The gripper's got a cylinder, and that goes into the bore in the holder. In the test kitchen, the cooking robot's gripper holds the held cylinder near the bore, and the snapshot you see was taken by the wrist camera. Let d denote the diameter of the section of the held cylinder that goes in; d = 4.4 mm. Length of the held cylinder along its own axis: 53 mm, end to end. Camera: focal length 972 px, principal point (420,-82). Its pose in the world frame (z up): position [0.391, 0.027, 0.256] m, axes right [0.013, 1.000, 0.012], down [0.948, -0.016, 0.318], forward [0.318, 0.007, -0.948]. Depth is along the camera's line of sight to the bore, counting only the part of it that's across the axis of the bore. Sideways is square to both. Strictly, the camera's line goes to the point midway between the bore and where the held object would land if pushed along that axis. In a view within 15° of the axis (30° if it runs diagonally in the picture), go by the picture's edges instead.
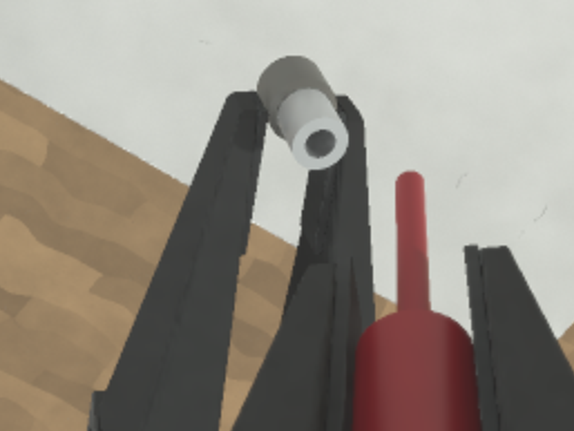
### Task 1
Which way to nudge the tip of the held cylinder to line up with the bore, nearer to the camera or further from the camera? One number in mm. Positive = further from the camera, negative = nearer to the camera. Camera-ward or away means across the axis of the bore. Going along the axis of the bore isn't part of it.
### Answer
3.6

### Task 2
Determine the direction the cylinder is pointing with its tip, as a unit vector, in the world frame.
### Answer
[-0.07, -0.02, -1.00]

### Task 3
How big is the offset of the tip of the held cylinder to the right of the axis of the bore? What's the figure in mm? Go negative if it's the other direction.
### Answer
9.5

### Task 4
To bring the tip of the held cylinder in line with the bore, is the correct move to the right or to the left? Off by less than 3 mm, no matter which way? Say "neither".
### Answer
Left

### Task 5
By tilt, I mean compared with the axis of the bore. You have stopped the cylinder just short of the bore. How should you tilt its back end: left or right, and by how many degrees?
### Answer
Right, 19°

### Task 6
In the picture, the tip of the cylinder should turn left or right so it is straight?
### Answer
left

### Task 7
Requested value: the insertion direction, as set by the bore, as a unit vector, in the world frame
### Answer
[0.00, -0.35, -0.94]

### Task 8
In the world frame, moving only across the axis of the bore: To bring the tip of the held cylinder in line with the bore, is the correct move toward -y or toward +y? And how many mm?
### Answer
-y, 6.8 mm

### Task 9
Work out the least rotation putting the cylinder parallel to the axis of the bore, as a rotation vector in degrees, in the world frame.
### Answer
[-19, -3, 1]

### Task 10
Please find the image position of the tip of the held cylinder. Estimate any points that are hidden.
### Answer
(409,180)

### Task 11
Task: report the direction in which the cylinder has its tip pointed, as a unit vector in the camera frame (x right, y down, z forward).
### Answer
[-0.03, -0.38, 0.92]

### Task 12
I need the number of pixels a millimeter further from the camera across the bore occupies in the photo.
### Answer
4.7

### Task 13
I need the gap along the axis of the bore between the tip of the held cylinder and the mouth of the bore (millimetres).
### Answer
26.7 mm

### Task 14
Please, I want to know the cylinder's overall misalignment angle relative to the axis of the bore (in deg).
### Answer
20 deg
